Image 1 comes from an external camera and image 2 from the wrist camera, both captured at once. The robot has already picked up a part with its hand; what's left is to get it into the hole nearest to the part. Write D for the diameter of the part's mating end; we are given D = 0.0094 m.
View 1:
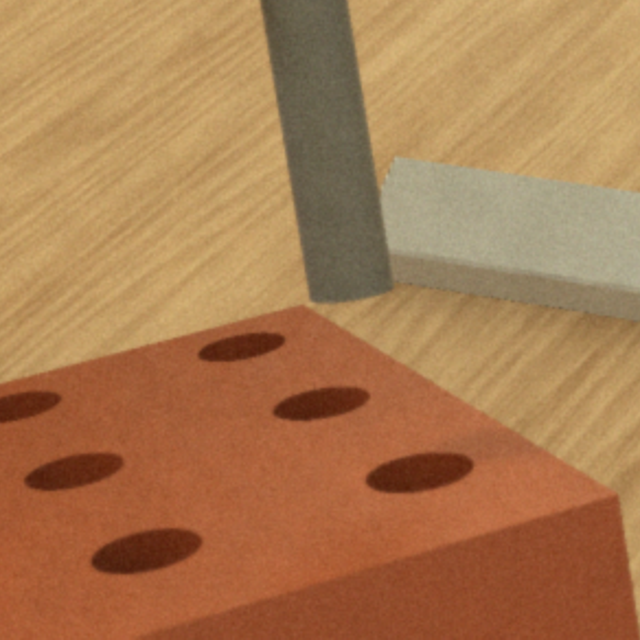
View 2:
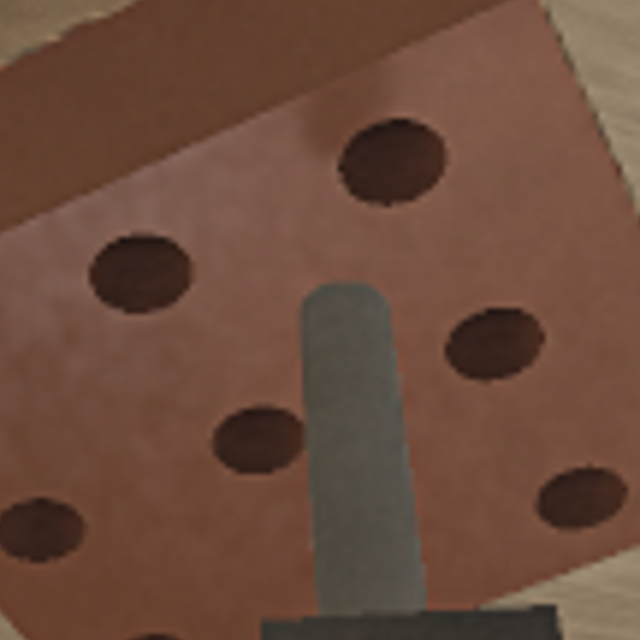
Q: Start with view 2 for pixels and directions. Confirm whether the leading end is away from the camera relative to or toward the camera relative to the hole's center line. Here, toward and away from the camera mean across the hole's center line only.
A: away
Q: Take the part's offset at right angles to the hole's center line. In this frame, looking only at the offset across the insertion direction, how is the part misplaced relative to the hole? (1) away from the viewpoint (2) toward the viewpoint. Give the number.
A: 1
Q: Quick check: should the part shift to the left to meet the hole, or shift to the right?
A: It should shift to the right.
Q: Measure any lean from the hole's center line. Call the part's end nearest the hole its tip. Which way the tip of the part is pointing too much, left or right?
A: It points too much to the right.
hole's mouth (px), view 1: (419, 472)
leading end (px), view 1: (352, 293)
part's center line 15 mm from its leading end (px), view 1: (329, 159)
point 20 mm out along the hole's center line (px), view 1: (389, 295)
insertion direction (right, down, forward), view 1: [0.17, 0.97, 0.18]
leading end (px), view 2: (344, 315)
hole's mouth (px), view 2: (392, 163)
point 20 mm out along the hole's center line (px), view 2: (427, 282)
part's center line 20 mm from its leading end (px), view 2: (357, 458)
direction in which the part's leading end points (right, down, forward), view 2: [0.04, -0.60, 0.80]
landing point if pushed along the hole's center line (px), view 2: (318, 203)
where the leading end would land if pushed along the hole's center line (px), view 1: (379, 452)
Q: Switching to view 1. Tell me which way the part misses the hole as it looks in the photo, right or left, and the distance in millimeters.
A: Left, 4 millimeters
